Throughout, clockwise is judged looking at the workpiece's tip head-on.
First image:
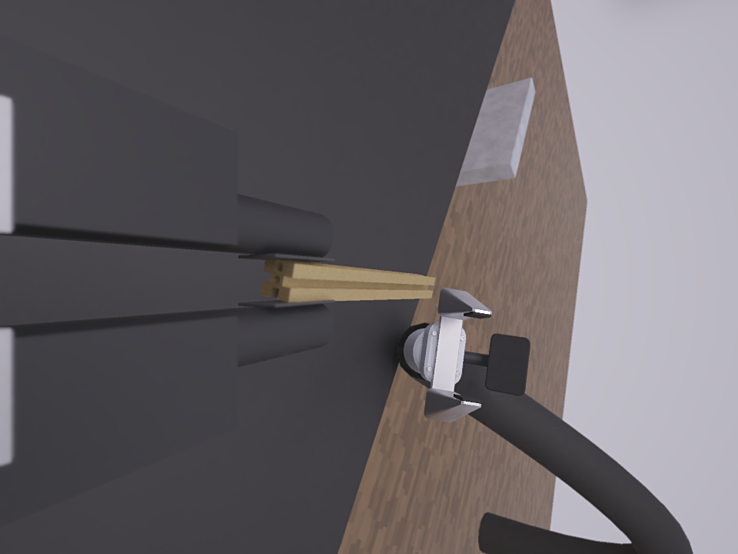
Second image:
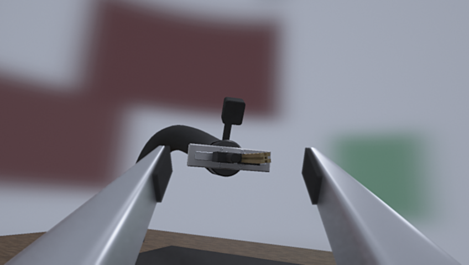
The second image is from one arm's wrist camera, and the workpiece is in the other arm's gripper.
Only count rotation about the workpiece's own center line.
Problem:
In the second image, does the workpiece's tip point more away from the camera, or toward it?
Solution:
Toward
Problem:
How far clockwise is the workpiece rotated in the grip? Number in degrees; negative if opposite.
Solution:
-11
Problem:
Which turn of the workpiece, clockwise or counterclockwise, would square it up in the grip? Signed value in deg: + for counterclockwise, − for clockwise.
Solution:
-11
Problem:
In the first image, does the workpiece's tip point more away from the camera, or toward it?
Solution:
Away
